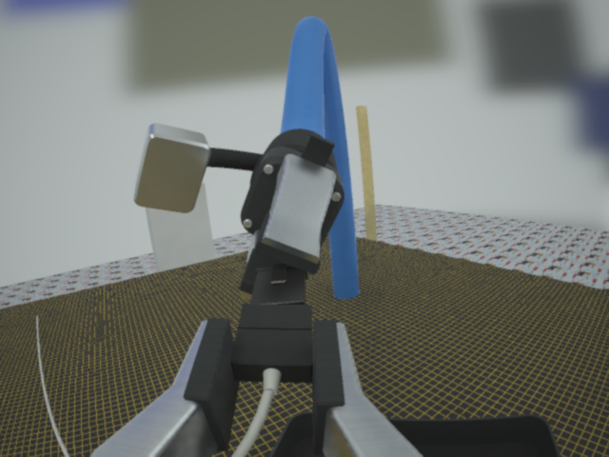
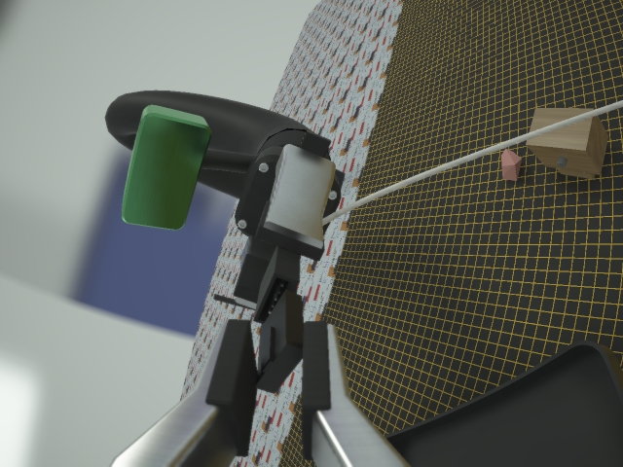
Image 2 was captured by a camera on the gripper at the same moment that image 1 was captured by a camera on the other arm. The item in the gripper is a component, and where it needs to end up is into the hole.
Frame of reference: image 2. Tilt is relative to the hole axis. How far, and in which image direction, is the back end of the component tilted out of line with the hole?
3° to the right
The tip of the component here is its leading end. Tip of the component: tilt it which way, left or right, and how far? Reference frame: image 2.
3° to the right
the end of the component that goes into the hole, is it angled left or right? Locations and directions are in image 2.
left
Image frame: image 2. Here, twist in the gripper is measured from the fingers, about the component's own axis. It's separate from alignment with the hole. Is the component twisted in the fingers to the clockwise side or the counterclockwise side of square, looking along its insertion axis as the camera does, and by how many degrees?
the clockwise side, 29 degrees
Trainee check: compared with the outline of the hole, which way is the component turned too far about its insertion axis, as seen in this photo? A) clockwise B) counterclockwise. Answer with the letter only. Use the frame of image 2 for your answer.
A
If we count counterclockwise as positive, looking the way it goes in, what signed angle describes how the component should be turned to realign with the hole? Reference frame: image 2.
6°
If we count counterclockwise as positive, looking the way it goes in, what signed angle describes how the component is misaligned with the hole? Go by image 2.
-6°
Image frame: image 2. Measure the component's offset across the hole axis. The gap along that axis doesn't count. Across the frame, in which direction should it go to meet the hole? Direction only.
left
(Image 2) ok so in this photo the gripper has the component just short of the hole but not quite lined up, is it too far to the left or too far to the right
too far to the right
